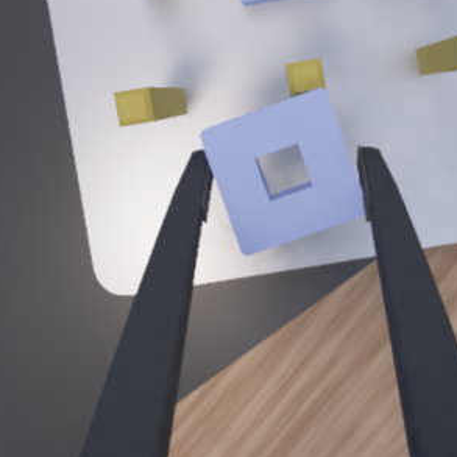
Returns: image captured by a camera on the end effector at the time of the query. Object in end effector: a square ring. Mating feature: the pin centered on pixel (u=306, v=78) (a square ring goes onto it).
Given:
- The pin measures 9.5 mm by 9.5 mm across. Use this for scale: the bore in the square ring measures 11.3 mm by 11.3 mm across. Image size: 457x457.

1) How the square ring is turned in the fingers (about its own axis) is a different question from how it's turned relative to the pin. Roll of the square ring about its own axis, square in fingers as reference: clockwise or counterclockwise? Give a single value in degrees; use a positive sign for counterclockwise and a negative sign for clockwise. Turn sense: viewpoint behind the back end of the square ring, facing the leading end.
19

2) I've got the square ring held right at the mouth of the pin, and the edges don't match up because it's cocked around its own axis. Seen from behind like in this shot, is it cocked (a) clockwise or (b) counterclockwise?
b

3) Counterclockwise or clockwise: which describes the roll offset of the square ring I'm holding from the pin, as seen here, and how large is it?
Counterclockwise, 10°.

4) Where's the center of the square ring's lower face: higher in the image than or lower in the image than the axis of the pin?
lower

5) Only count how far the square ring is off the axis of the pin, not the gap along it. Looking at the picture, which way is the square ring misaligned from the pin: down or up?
Down

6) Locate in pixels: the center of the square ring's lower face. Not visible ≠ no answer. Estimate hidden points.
(284, 167)

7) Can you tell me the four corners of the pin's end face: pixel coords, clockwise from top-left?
(291, 67), (316, 63), (320, 88), (296, 92)

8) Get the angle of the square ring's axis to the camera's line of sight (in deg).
7°

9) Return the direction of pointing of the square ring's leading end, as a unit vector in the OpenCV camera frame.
[0.01, -0.02, 1.00]

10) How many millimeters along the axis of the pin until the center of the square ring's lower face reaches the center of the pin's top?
Can't tell exactly from nearly end-on: probably 0 to 15 mm. A look from the side would help.

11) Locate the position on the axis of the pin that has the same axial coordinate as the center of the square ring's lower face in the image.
(306, 78)

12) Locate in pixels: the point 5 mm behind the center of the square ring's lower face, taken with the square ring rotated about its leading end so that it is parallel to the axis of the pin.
(283, 170)

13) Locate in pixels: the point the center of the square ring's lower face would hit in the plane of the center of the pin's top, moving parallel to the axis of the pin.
(284, 166)

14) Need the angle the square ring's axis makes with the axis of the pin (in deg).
0°
